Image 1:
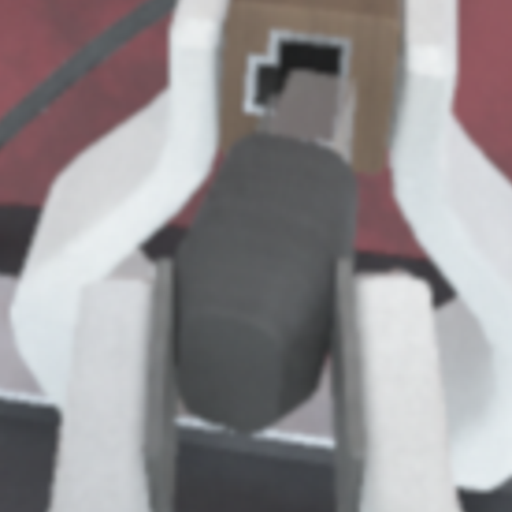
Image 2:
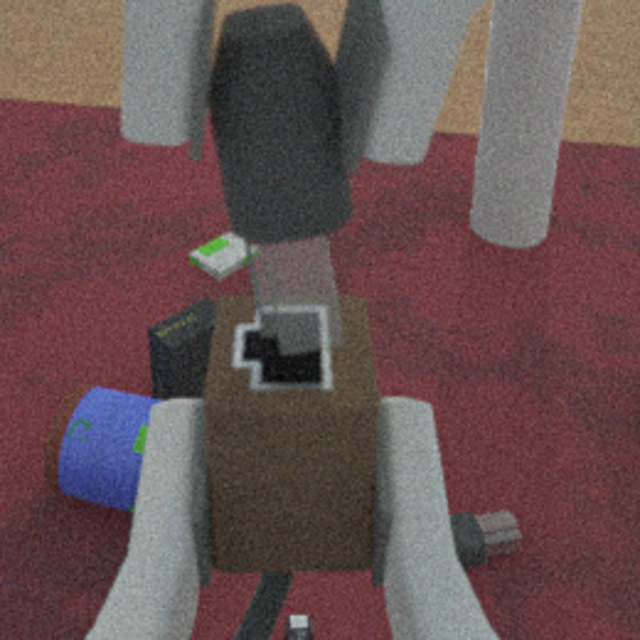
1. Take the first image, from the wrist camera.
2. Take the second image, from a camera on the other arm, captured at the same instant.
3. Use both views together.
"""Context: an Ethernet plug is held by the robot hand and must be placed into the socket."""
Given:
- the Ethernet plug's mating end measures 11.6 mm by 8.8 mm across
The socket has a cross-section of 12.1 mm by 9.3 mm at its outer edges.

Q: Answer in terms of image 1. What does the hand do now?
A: Tilt the Ethernet plug's rear end 8.0° to the right, pivoting on its tip. Shift the Ethernet plug 2.1 mm to the left and 0.7 mm nearer to the camera. Then guide it straight in.
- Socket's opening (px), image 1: (306, 90)
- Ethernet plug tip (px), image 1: (321, 122)
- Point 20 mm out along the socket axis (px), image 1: (289, 209)
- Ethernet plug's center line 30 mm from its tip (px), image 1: (247, 322)
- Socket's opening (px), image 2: (291, 345)
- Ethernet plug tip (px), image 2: (309, 317)
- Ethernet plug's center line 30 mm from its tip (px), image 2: (270, 73)
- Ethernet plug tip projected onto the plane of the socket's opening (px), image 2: (309, 349)
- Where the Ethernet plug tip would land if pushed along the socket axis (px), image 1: (324, 98)

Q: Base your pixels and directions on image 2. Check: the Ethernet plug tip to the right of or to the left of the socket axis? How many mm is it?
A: Right, 2.1 mm

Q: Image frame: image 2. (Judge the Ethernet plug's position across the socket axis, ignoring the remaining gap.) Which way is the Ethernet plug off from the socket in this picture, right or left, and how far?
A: Right, 2.1 mm
